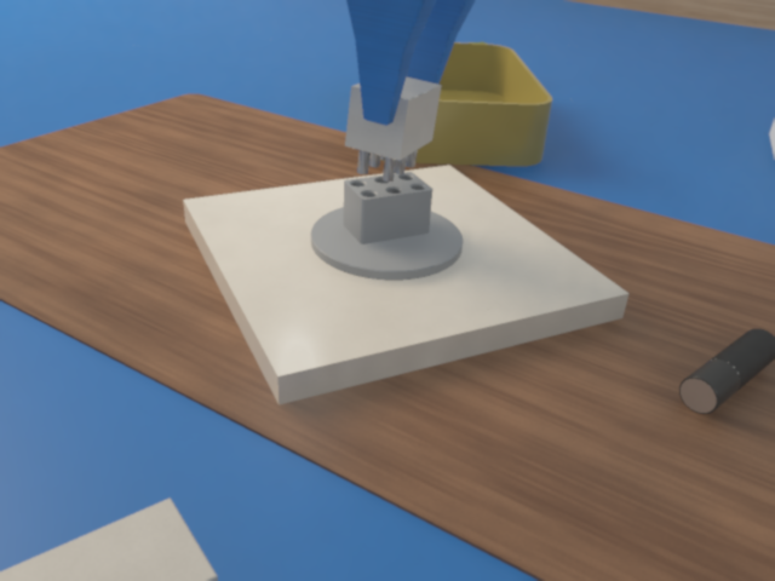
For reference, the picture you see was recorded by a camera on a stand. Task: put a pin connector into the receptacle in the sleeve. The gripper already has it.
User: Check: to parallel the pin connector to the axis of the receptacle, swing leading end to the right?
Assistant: yes
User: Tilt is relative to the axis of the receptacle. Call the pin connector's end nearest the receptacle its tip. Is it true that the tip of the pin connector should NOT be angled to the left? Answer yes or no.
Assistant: yes
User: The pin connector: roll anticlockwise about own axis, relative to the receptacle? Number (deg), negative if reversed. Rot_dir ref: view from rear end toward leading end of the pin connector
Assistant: +40
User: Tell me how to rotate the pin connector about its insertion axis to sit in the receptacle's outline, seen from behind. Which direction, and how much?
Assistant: Clockwise, 40 degrees
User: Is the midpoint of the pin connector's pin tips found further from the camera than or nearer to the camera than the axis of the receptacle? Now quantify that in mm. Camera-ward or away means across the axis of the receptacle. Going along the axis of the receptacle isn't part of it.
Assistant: 0 mm
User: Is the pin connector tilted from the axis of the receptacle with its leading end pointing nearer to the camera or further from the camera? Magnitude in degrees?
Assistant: nearer, 2°
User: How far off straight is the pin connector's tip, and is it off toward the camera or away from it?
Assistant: 2°, toward the camera
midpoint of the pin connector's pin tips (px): [386, 169]
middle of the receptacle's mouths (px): [388, 185]
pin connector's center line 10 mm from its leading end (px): [389, 147]
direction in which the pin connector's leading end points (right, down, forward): [-0.13, 0.87, 0.48]
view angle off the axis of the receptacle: 67°
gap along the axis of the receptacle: 8 mm
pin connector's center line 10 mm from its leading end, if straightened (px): [387, 147]
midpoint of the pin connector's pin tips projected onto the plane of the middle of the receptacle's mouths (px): [385, 184]
